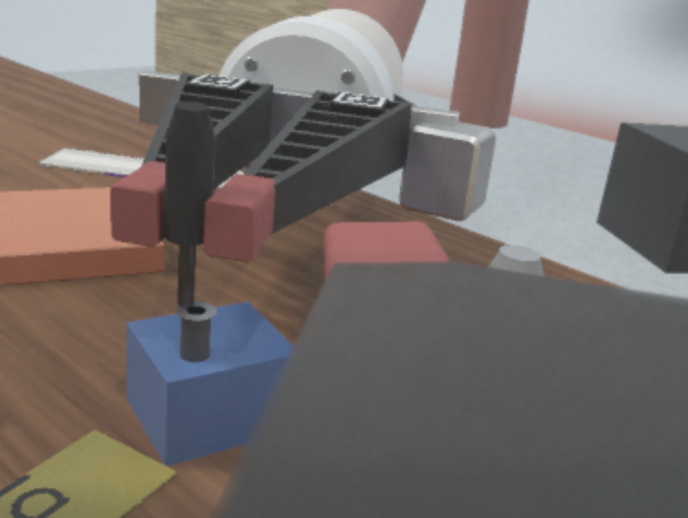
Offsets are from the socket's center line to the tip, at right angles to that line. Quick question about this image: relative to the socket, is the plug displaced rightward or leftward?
It's displaced leftward.

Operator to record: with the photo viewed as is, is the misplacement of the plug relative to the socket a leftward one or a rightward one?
Leftward

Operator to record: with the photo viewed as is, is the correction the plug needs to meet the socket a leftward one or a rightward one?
Rightward

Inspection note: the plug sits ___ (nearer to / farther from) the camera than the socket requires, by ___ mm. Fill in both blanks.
Farther from, 2.3 mm

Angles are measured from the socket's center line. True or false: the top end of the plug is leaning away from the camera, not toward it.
False

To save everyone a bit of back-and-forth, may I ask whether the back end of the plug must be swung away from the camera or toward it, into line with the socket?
Away

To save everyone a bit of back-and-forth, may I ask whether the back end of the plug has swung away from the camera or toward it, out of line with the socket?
Toward
